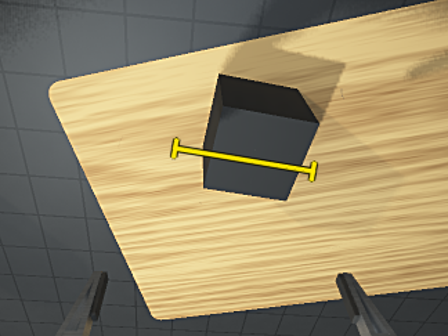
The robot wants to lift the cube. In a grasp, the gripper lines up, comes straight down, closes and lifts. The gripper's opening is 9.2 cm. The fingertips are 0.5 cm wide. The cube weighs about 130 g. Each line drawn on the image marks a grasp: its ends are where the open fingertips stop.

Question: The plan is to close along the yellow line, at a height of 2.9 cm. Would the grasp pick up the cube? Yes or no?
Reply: Yes
